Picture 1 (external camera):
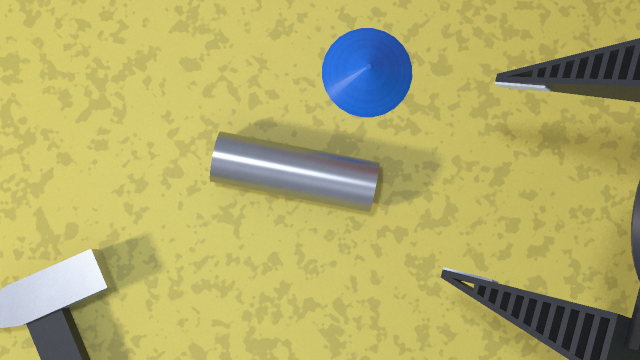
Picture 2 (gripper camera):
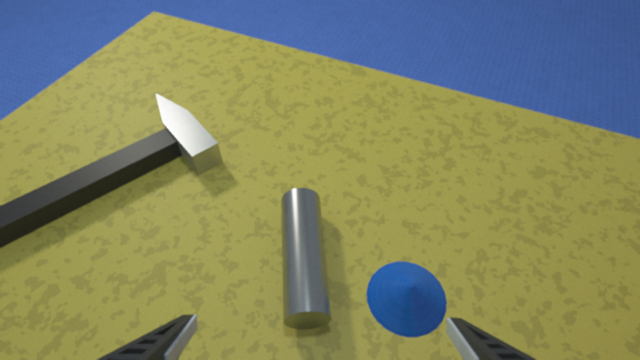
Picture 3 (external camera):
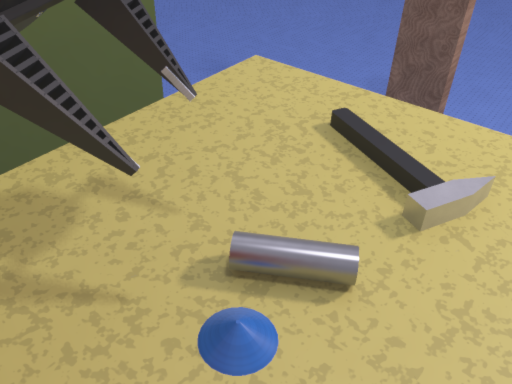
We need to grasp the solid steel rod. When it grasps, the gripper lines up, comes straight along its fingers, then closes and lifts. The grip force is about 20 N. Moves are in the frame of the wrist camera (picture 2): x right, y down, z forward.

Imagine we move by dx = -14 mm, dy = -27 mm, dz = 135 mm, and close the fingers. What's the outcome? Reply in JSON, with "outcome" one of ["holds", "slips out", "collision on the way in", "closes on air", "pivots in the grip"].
{"outcome": "slips out"}

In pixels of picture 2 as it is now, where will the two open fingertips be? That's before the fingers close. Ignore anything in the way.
(235, 214) and (364, 215)

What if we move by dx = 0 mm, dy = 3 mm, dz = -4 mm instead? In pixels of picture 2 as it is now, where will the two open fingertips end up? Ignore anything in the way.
(193, 335) and (449, 338)

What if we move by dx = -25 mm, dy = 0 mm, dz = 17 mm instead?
(148, 307) and (371, 309)

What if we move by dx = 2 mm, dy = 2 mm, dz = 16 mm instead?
(214, 313) and (439, 315)
